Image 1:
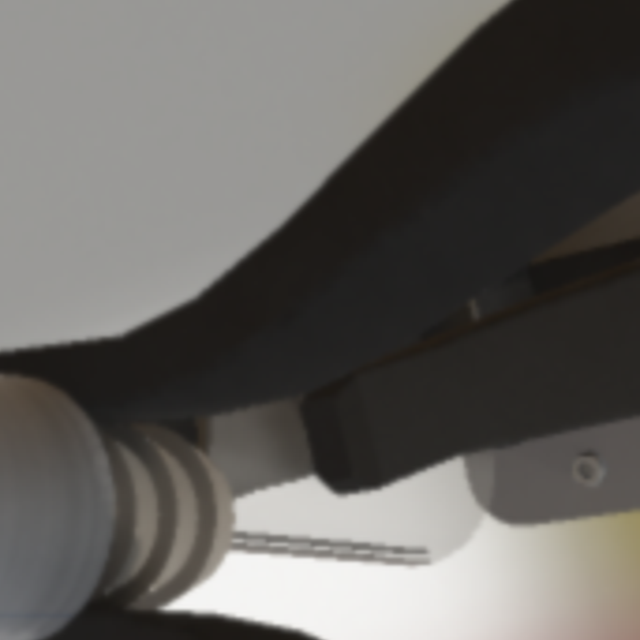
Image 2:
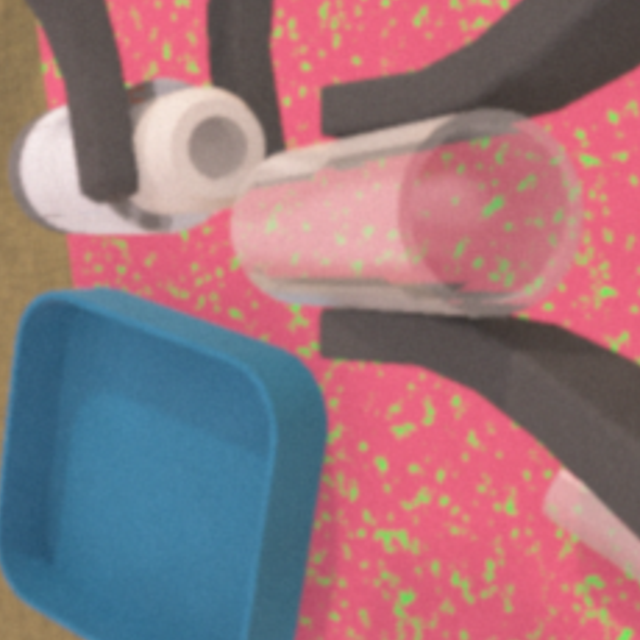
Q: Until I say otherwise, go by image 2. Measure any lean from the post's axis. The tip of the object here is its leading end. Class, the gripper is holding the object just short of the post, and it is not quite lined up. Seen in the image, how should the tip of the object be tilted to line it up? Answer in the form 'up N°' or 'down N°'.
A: up 2°
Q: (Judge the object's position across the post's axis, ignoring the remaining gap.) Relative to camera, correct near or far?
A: Near
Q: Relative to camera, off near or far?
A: Far
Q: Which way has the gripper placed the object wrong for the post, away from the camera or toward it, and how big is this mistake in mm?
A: Away from the camera, 8 mm.
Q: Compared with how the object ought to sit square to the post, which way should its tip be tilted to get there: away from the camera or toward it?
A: Toward it
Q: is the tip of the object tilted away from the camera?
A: yes
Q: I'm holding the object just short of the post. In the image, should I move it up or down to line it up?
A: up
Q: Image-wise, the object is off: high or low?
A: Low
